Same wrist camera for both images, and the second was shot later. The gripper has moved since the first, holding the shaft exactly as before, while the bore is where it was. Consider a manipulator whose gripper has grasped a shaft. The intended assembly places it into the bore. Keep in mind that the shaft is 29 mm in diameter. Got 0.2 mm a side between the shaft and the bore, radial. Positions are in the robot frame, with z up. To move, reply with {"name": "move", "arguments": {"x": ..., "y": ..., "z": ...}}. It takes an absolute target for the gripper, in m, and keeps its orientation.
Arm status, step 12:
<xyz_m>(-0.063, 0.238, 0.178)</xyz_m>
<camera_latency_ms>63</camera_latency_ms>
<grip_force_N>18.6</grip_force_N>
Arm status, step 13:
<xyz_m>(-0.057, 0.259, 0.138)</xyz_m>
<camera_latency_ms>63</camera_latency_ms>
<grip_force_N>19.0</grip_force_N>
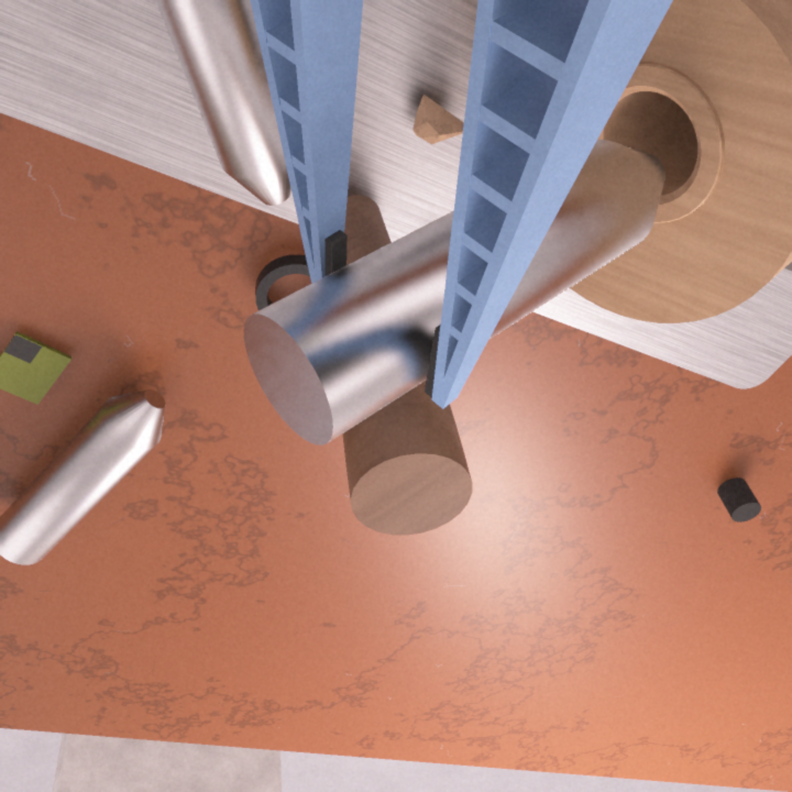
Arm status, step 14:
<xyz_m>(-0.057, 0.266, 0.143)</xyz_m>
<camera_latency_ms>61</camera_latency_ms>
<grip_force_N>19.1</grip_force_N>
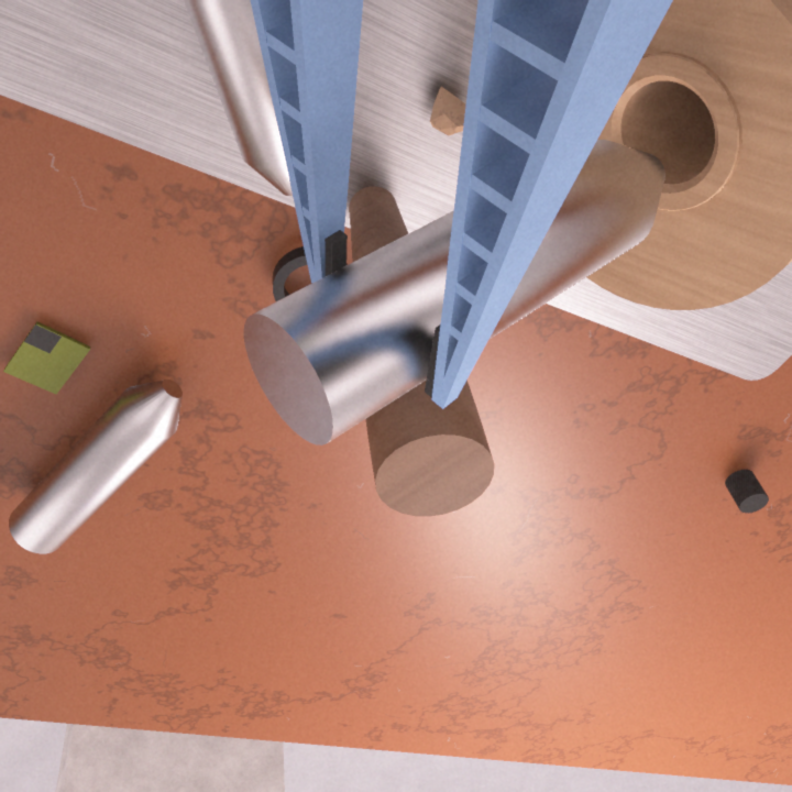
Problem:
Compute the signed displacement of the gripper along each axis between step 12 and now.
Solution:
(0.006, 0.028, -0.035)

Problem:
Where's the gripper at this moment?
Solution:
(-0.057, 0.266, 0.143)

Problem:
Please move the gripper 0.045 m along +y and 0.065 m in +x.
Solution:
{"name": "move", "arguments": {"x": 0.008, "y": 0.311, "z": 0.143}}
